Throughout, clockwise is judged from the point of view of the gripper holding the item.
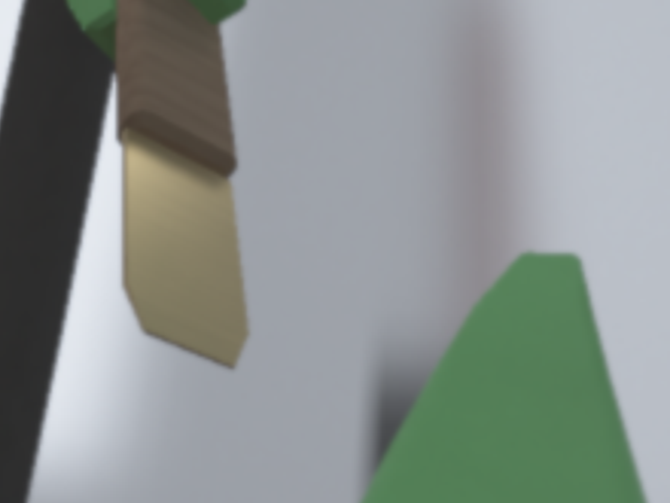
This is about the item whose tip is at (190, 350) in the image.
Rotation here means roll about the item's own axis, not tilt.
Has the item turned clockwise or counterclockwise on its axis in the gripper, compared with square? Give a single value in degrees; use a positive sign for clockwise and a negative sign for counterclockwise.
18
